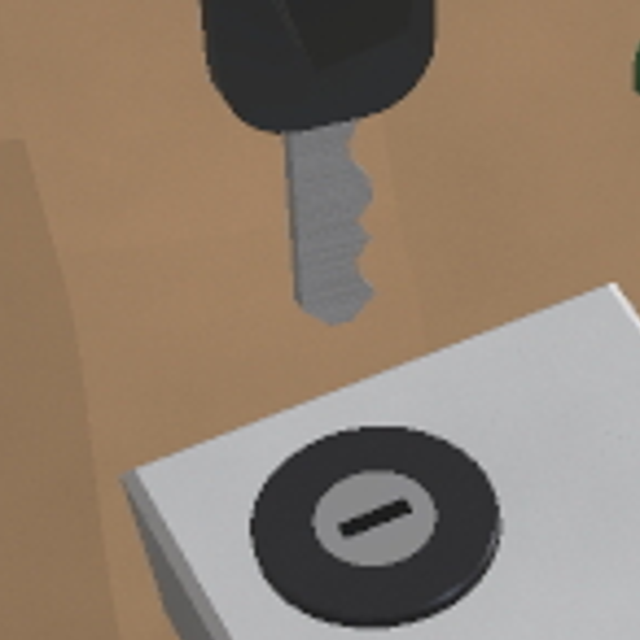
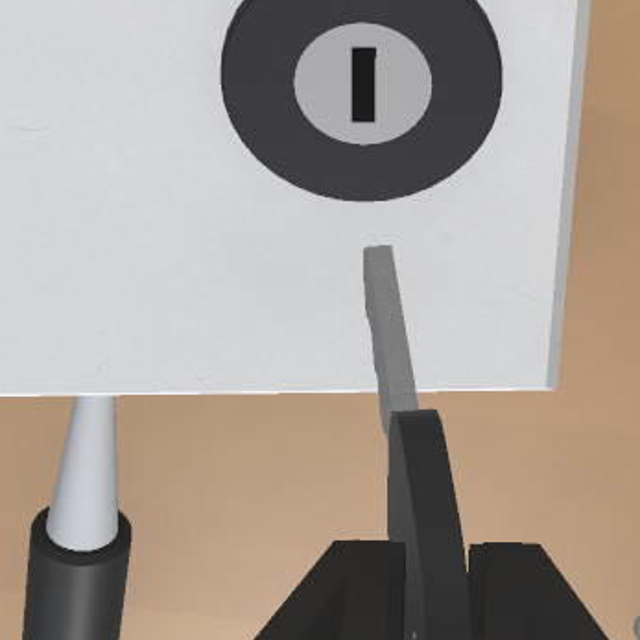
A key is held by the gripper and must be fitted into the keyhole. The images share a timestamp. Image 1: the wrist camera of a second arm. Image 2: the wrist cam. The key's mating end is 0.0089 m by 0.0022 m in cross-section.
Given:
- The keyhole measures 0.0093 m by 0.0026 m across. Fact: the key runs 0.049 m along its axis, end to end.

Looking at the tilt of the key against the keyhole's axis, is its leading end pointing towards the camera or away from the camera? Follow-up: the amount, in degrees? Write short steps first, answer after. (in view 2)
If it were straight, the key would be seen about 34° from end-on
It's seen about 43° from end-on
Its tail end leans 43 - 34 = 9° away from the camera, so its leading end points towards the camera
Answer: Towards, 9°
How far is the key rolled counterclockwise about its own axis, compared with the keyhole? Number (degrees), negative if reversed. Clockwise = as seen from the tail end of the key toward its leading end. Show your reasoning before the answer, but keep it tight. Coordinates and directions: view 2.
Across its leading end, its midline runs from (363, 260) to (387, 259)
Matched to the keyhole, that would run from (363, 260) to (387, 259)
So it's rolled about 0°
Answer: 0
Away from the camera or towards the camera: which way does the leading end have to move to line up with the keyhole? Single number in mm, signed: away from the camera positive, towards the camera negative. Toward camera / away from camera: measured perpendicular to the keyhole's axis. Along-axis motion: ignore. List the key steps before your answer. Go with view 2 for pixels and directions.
View 2: leading end at (375, 259), keyhole at (363, 85)
View 1: leading end at (337, 317), keyhole at (375, 518)
Let g be the gap along the axis, d the offset away from view 2's camera, and s the offset to the right in view 2
s ≈ 0.8 mm
In view 2 it looks 16.2 mm out along the axis: 0.47 g + 0.88 d = 16.2
In view 1 it looks 22.3 mm out along the axis: 0.65 g + 0.23 d + 0.73 s = 22.3
Solving: g = 33.2 mm, d = 0.7 mm
Answer: -0.7
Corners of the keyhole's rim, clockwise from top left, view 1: (336, 525), (404, 497), (413, 511), (345, 539)
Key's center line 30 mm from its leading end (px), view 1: (324, 76)
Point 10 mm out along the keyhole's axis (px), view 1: (364, 464)
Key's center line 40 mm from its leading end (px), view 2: (430, 609)
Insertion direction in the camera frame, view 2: [-0.13, -0.59, 0.80]
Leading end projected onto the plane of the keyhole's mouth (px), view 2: (370, 89)
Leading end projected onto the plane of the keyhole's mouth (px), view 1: (375, 512)
